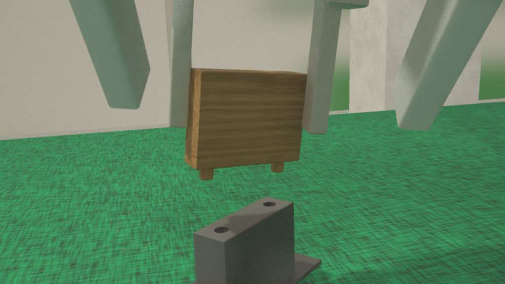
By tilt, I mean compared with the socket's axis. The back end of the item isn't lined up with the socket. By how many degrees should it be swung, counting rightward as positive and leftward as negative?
-6.6°
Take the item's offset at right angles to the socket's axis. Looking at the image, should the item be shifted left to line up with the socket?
No
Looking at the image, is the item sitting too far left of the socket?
Yes
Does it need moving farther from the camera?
Yes.
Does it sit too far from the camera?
No.
